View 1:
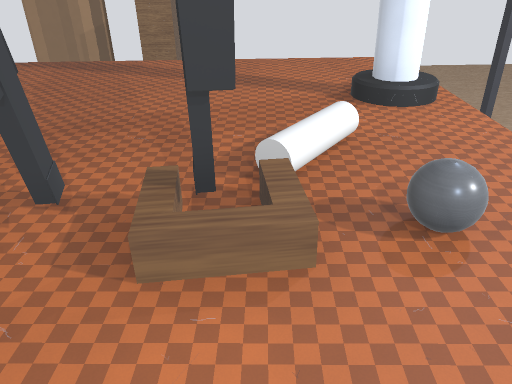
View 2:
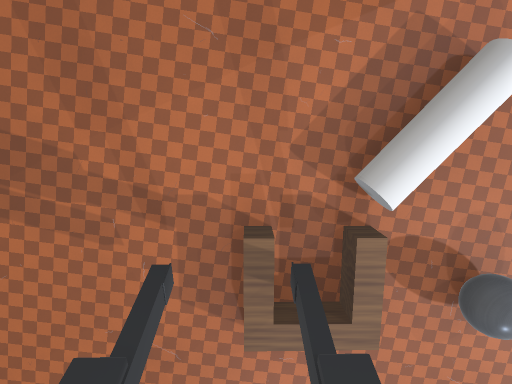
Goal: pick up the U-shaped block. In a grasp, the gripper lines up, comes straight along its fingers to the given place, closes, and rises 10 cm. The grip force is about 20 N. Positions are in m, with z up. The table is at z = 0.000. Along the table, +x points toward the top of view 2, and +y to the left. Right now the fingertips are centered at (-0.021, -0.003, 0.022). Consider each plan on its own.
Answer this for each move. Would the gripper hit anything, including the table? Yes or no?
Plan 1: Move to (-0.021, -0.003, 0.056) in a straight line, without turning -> No
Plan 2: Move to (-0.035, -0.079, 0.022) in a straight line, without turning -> Yes
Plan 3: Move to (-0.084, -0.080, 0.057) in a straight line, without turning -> No
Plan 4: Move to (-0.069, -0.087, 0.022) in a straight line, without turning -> Yes
